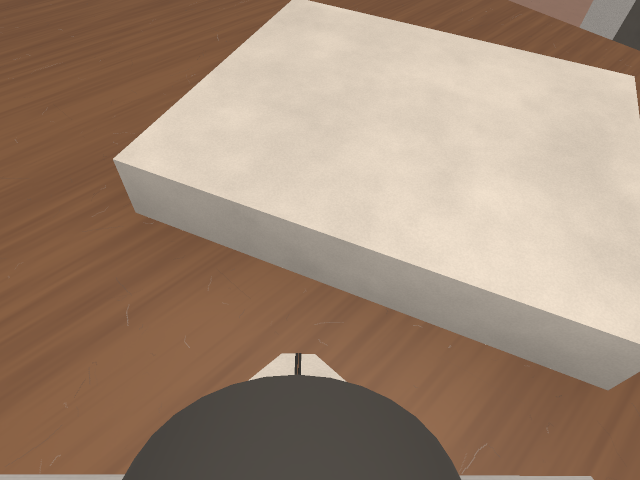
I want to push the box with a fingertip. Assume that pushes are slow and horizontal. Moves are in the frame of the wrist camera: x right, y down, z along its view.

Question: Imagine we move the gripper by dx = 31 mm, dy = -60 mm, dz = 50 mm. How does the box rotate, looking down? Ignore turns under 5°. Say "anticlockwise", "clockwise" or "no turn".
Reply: no turn

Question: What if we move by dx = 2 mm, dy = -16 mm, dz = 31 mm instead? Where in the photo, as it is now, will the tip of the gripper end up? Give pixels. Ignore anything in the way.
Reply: [306, 302]

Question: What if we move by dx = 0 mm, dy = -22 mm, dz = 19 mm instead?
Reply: [300, 291]
